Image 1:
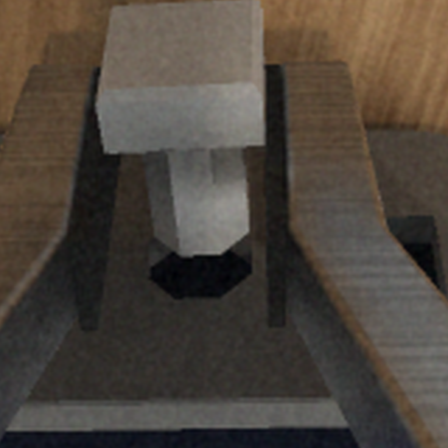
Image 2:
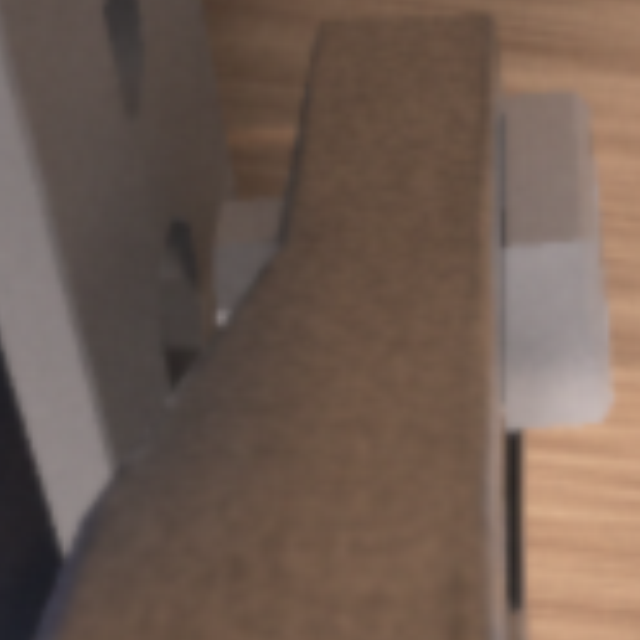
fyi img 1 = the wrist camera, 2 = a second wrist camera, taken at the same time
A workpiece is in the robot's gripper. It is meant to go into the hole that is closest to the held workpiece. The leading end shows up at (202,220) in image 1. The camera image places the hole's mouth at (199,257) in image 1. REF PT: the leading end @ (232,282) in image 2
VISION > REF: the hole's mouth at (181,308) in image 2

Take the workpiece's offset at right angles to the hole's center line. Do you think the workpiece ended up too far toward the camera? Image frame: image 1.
No
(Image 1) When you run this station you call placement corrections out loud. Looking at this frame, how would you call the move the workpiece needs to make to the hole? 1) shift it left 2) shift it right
1
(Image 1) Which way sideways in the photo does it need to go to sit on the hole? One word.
left
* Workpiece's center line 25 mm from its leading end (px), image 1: (183,59)
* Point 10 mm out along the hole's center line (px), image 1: (196,197)
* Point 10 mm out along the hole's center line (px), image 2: (318,301)
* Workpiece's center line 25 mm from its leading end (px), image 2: (569,255)
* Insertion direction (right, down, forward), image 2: [-1.00, 0.05, 0.01]
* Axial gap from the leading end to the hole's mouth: 3.3 mm
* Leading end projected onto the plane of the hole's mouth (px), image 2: (188,285)
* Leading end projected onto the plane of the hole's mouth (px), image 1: (203,239)
